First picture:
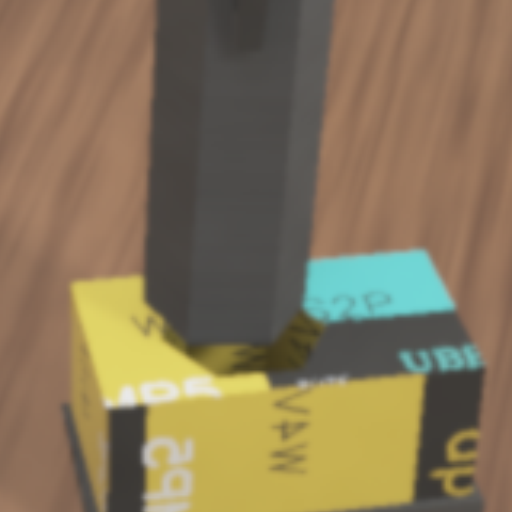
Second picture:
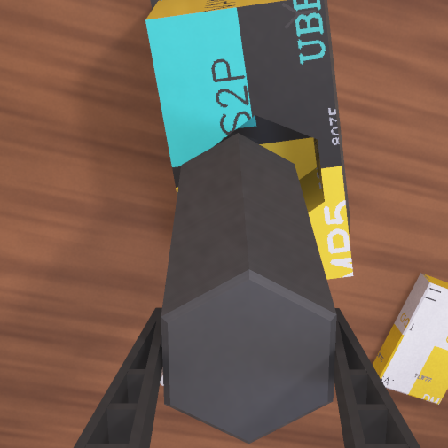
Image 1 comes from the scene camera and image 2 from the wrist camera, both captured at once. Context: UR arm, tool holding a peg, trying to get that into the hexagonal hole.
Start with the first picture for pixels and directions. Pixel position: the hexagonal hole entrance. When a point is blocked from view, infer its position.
[243, 331]

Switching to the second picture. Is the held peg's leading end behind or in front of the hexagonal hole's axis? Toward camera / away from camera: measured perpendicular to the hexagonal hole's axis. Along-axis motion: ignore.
behind

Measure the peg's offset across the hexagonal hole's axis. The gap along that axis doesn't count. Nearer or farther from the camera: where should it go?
nearer

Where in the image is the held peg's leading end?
[237, 193]

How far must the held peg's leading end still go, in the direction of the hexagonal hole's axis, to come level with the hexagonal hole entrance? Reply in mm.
1.8 mm

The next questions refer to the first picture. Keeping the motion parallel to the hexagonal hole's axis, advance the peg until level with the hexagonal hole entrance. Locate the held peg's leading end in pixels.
[223, 312]

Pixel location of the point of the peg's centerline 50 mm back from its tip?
[238, 107]

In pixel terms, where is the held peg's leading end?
[223, 305]

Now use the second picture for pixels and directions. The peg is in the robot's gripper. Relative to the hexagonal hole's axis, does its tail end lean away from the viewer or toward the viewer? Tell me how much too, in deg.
toward, 1°

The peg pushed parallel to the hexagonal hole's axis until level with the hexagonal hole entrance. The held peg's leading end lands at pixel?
[238, 191]

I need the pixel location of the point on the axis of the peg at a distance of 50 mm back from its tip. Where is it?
[242, 267]

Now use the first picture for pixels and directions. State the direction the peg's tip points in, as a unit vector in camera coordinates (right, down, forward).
[-0.07, 0.82, 0.58]

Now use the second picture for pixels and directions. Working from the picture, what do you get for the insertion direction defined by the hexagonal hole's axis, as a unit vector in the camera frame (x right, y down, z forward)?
[0.00, -0.36, 0.93]

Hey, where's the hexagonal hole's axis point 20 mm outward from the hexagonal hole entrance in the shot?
[265, 204]

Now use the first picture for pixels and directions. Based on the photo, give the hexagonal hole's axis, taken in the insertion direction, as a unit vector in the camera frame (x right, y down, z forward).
[-0.04, 0.83, 0.55]

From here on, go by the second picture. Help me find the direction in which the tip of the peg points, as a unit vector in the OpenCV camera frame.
[-0.03, -0.33, 0.94]

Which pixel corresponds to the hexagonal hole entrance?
[264, 178]

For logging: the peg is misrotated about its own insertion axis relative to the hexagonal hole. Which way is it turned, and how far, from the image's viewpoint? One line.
clockwise 8 degrees

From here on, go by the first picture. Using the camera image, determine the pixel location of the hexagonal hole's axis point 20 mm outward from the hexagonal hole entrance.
[247, 253]
